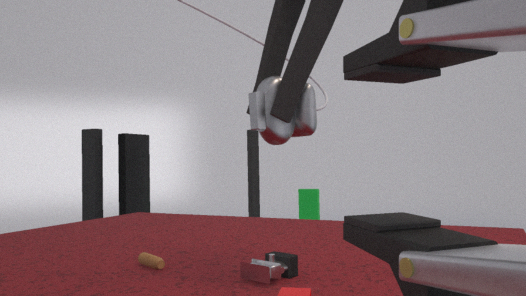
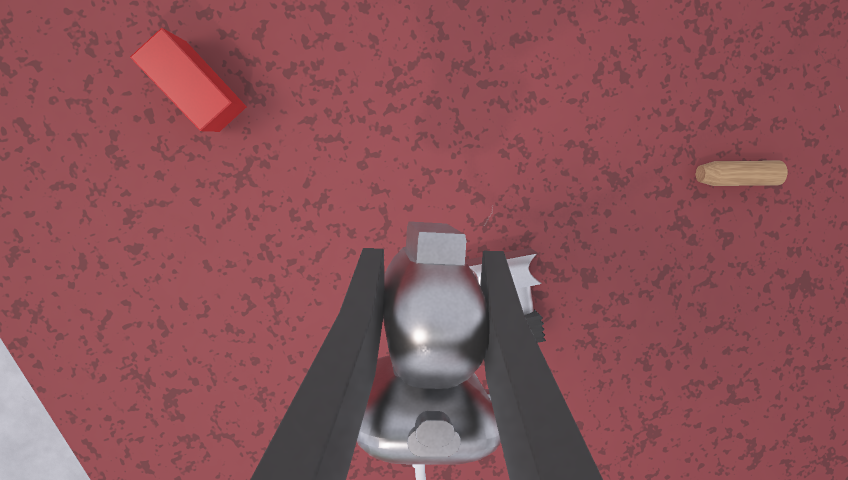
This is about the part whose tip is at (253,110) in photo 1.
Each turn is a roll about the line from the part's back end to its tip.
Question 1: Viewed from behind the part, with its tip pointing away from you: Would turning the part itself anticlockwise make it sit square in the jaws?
Yes

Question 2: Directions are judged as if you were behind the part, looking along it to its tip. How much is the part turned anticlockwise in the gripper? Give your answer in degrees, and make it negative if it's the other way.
-8
